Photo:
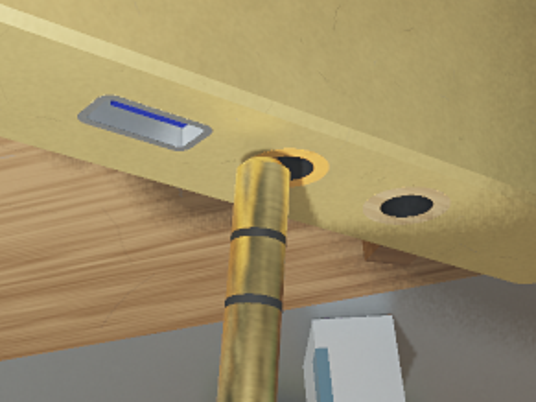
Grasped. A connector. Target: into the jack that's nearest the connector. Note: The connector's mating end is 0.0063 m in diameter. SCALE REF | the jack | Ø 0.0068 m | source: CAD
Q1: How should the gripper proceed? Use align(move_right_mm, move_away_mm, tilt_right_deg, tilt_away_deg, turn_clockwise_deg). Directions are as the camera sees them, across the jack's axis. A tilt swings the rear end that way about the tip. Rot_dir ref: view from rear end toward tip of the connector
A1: align(2.8, 4.1, 5, -2, 0)
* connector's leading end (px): [263, 164]
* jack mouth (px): [286, 168]
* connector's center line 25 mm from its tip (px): [248, 382]
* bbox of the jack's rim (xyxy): [259, 155, 314, 180]
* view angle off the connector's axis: 66°
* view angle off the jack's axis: 63°
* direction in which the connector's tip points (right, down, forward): [0.05, -0.84, 0.54]
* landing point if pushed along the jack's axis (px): [263, 153]
